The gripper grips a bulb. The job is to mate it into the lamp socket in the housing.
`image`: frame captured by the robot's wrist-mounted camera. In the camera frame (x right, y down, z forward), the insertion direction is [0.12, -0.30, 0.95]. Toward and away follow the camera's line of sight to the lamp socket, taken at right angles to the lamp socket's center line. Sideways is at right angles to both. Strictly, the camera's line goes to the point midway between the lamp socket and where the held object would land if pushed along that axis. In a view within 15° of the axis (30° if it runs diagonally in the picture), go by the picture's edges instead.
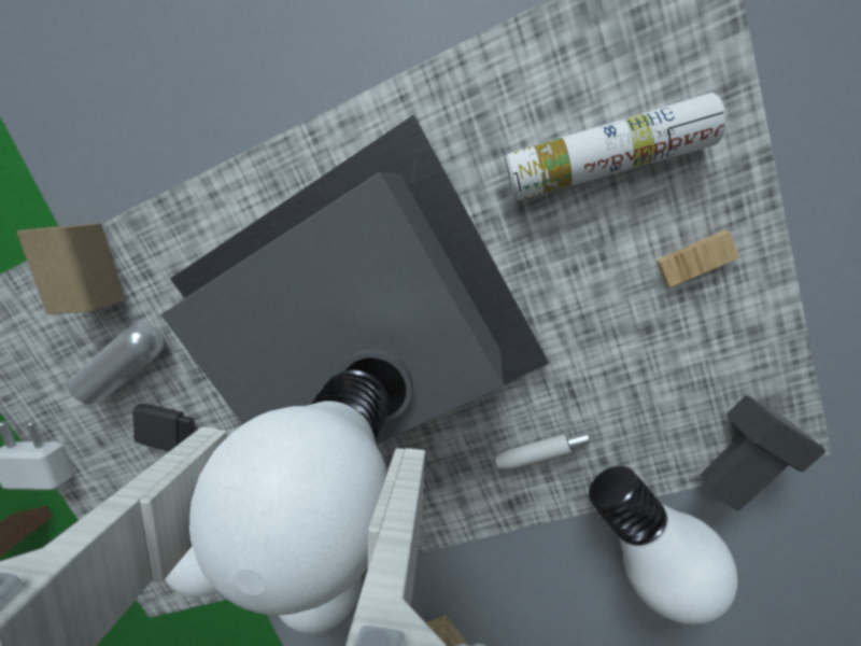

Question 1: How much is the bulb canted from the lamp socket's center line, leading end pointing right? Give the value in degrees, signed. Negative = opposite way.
0

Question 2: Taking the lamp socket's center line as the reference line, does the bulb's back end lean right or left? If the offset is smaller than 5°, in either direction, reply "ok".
ok

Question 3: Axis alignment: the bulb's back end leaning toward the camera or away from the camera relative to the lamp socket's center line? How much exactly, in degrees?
0°

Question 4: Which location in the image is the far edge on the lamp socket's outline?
(359, 413)

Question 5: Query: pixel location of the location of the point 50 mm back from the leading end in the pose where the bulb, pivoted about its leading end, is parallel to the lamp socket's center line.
(305, 487)

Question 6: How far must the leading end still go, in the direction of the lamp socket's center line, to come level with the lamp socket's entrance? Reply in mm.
10.4 mm

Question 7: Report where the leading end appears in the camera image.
(356, 400)

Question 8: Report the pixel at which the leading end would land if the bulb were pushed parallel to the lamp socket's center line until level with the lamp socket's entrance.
(363, 387)
